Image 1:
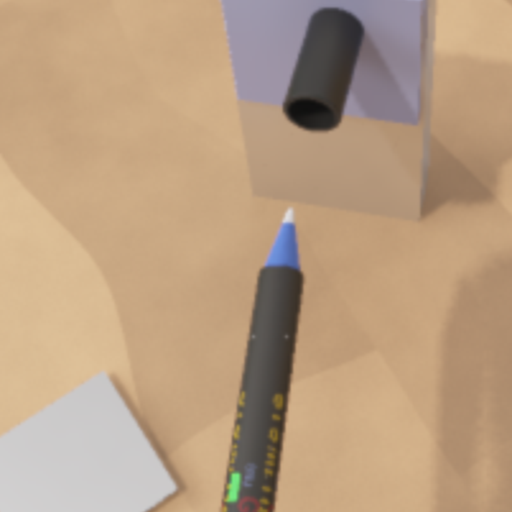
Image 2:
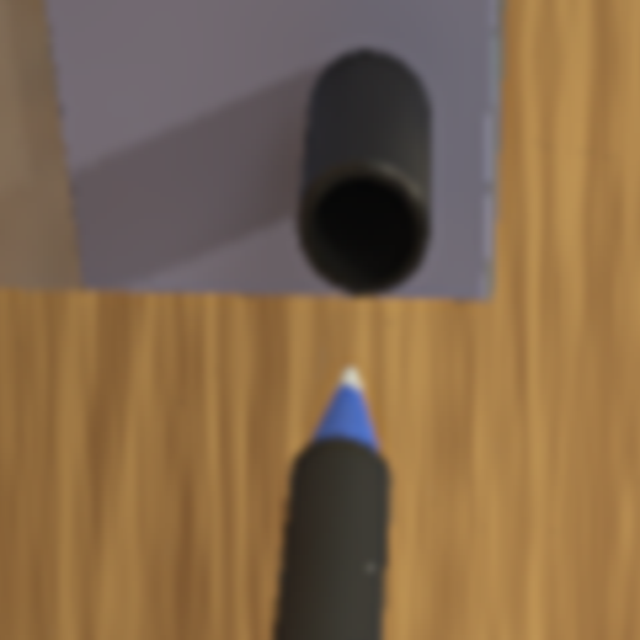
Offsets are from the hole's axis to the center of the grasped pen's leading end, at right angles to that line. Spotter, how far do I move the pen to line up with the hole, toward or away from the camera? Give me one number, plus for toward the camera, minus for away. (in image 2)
+1.5 mm
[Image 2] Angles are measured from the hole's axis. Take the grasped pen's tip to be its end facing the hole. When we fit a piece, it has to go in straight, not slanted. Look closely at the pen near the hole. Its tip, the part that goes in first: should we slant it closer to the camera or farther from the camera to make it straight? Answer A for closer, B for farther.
B
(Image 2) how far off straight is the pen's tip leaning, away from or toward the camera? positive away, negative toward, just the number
-7°
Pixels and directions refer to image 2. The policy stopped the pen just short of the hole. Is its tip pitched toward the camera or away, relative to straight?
Its tip is pitched toward the camera.
